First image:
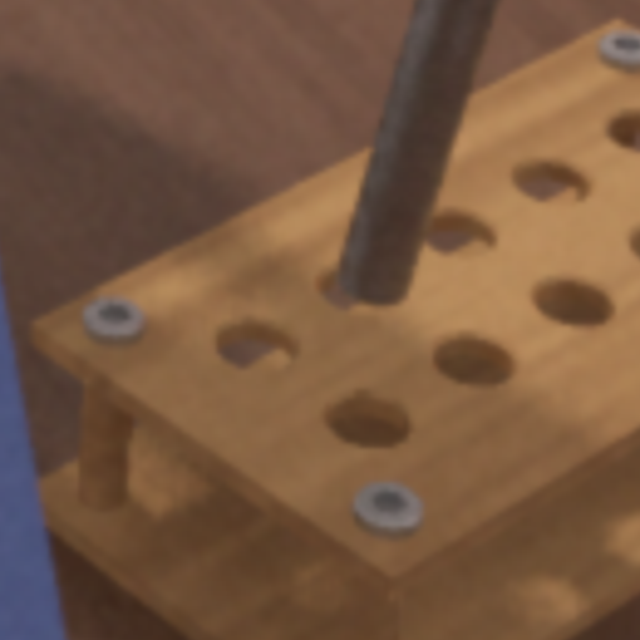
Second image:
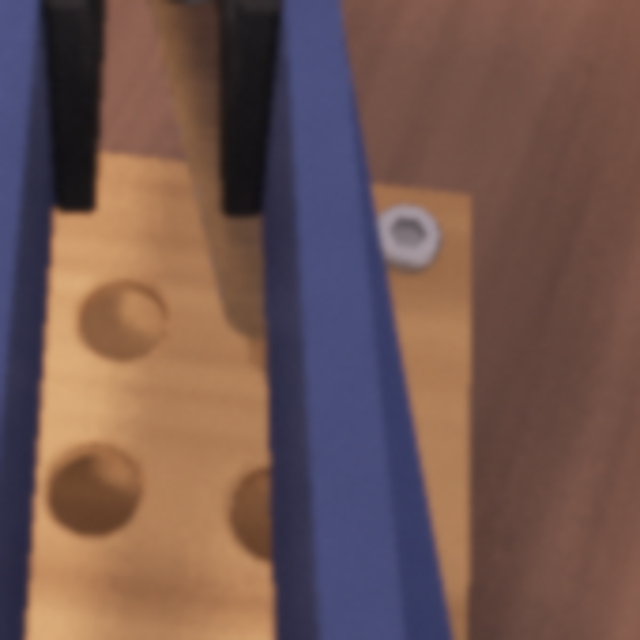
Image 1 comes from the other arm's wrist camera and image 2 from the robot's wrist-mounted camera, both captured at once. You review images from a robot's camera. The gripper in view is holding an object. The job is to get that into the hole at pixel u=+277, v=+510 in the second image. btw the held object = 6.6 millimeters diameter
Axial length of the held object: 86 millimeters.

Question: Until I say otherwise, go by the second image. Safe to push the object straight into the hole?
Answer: Not yet. Tilt the object's tail end 9° to the right and 3° nearer to the camera, pivoting on its leading end. Shift the object 2 mm to the right and 10 mm nearer to the camera. Then guide it straight in.
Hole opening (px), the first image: (255, 343)
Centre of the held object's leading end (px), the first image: (369, 290)
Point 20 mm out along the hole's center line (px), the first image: (273, 172)
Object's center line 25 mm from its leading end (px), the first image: (441, 52)
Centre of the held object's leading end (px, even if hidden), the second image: (266, 306)
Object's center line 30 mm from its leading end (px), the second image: (212, 47)
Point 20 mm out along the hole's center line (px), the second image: (290, 389)
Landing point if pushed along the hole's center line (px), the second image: (260, 377)
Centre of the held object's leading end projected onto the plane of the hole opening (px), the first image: (356, 388)
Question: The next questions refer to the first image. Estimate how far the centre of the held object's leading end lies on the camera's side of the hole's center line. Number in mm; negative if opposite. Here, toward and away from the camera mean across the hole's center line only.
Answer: 5
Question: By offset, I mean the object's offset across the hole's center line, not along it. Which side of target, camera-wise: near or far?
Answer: Near.
